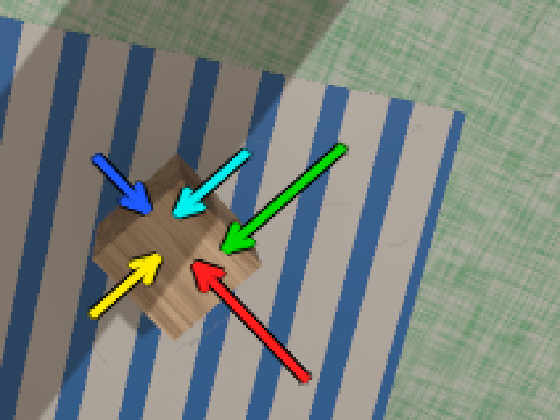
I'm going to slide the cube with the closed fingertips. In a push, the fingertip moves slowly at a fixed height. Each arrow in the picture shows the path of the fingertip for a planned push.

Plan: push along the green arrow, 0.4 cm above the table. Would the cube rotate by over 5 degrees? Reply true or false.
true
